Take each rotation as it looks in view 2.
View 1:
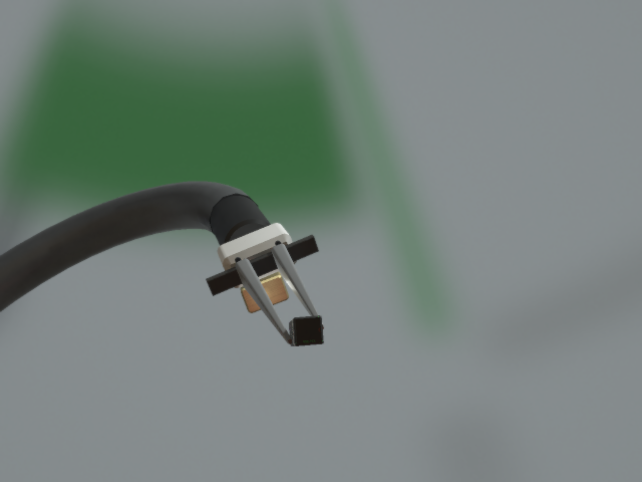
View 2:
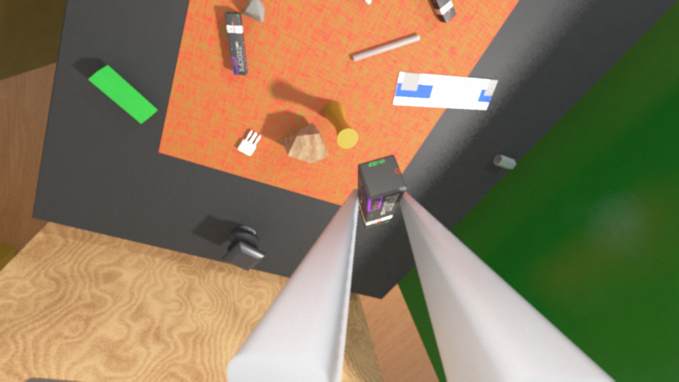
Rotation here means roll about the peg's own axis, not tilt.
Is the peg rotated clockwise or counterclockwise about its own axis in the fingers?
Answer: counterclockwise
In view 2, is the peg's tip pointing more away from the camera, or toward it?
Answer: away
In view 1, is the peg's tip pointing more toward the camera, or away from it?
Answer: toward
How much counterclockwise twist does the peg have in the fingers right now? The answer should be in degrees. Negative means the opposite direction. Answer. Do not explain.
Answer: 19.1
